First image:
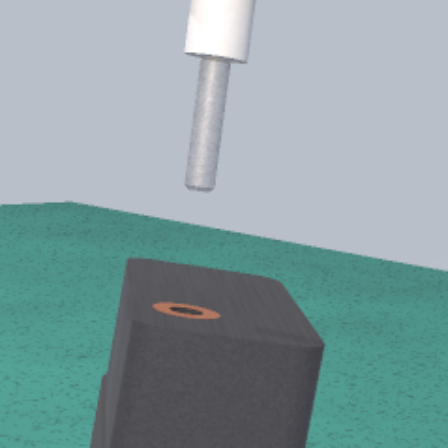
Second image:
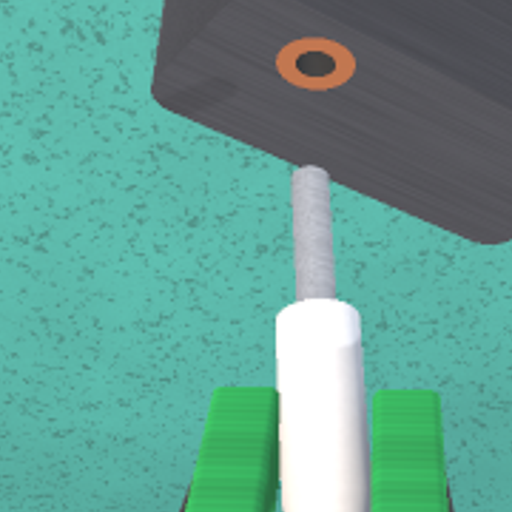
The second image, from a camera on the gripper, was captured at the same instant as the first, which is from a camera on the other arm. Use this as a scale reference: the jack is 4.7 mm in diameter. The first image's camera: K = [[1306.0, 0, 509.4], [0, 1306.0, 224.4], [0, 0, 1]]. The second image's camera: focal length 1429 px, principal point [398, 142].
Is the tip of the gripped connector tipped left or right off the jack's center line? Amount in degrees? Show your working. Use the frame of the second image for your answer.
Tip at [309, 173]
30 mm back along its center line: [323, 431]
If it were straight, that would be at [294, 430]
The difference has a component of 29.1 px right
At about 10.62 px/mm, that's 29.1 / 10.62 = 2.7 mm
Its tail end leans asin(2.7 / 30) = 5° that way, so its tip points left
Answer: 5° left
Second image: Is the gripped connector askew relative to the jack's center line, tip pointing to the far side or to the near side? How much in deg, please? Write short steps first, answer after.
If it were straight, the gripped connector would be seen about 54° from end-on
It's seen about 55° from end-on
Its tail end leans 55 - 54 = 1° to the far side, so its tip points to the near side
Answer: 1° to the near side
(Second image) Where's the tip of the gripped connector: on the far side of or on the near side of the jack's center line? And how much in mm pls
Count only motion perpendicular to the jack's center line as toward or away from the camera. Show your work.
The second image: tip at [309, 173], jack at [315, 64]
The first image: tip at [198, 190], jack at [186, 311]
Let g be the gap along the axis, d the offset away from the second image's camera, and s the offset to the right in the second image
s ≈ 0.0 mm
In the second image it looks 11.7 mm out along the axis: 0.76 g + 0.65 d = 11.7
In the first image it looks -1.2 mm across the axis (right is positive): 0.8 d - 0.6 s = -1.2
Solving: g = 16.7 mm, d = -1.5 mm
Answer: 1.5 mm to the near side
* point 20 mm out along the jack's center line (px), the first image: [212, 167]
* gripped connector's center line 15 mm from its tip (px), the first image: [213, 80]
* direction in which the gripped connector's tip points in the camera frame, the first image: [-0.13, 0.99, 0.01]
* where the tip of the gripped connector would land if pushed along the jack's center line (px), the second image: [316, 55]
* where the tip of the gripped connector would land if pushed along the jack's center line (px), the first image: [177, 310]
